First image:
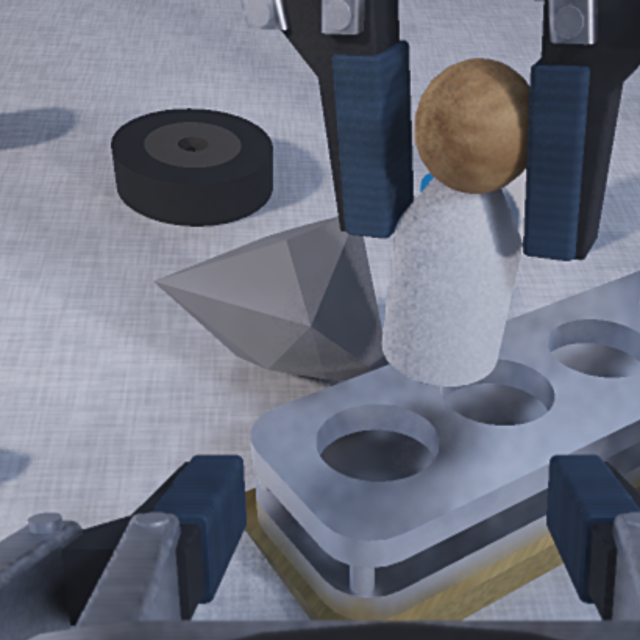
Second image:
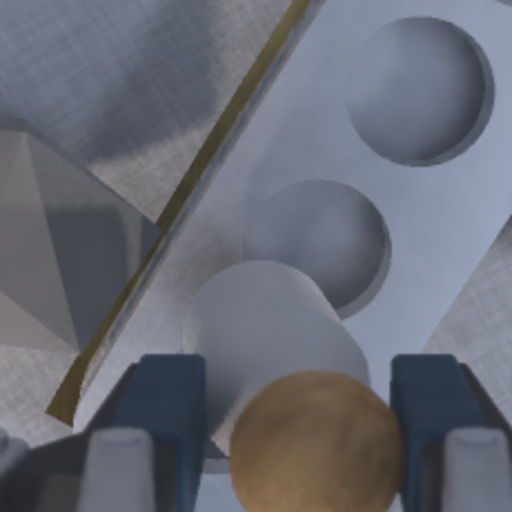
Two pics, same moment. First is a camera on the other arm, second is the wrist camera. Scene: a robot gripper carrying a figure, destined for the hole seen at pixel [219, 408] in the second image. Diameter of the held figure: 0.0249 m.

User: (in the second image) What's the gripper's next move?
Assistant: Tilt the figure's back end 5 degrees to the left and 3 degrees nearer to the camera, pivoting on its leading end. Shift the figure 8.3 mm to the left and 17.5 mm further from the camera. Then slide it straight in.

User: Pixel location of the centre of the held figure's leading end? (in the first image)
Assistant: (439, 350)

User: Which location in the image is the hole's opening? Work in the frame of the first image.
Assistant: (377, 440)

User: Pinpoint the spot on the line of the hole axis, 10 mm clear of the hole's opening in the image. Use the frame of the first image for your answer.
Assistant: (378, 402)

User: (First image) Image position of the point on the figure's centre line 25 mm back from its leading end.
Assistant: (456, 247)

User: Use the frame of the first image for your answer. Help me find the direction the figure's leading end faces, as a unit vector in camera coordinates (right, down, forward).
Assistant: [-0.10, 0.71, 0.70]

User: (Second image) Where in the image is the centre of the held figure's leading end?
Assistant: (257, 332)

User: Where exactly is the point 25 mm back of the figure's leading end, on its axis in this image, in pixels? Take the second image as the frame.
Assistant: (283, 388)

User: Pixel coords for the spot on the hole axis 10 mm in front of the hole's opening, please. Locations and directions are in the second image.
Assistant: (220, 428)

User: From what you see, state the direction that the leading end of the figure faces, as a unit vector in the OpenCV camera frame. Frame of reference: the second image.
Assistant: [-0.18, -0.36, 0.92]

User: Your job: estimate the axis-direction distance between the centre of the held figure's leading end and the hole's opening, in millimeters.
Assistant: 13.5

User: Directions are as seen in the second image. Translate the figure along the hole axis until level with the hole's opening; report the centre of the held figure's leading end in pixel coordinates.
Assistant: (252, 310)

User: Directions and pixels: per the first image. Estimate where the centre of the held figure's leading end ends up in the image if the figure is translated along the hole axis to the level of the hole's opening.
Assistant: (435, 401)
